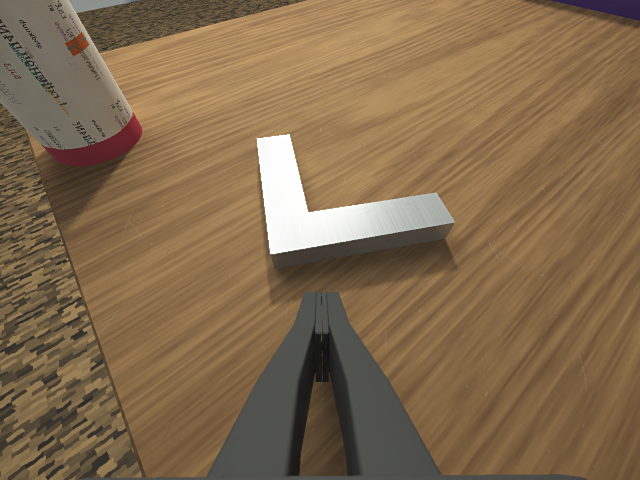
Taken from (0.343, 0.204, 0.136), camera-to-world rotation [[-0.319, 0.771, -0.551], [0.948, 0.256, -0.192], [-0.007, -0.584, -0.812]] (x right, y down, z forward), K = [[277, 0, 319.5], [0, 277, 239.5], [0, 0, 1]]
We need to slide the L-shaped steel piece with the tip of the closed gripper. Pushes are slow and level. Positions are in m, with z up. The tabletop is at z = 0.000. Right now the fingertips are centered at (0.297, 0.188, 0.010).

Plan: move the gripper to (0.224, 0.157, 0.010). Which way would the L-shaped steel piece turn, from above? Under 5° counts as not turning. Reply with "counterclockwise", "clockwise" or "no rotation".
clockwise

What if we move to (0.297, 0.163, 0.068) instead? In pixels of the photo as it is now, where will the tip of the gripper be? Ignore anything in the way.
(246, 218)
